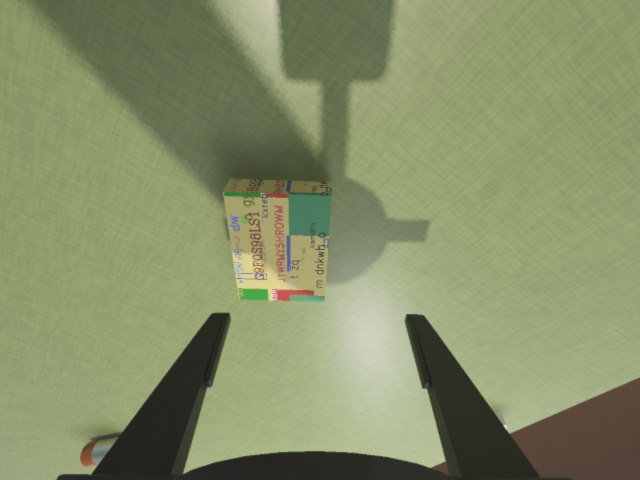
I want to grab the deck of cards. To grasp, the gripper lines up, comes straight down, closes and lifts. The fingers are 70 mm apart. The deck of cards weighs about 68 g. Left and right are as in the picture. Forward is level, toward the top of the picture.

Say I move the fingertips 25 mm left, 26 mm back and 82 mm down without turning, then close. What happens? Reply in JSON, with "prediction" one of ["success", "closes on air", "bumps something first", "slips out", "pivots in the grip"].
{"prediction": "success"}
